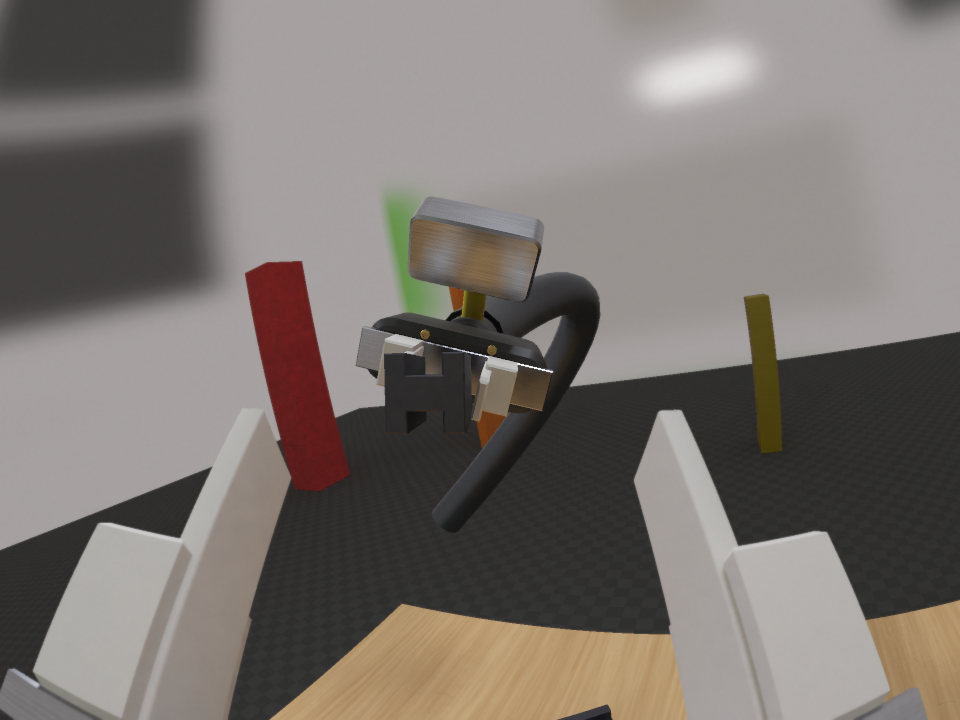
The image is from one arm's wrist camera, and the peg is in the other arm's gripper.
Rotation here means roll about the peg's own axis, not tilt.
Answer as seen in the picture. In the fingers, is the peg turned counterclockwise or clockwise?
counterclockwise
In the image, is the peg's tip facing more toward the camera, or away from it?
toward
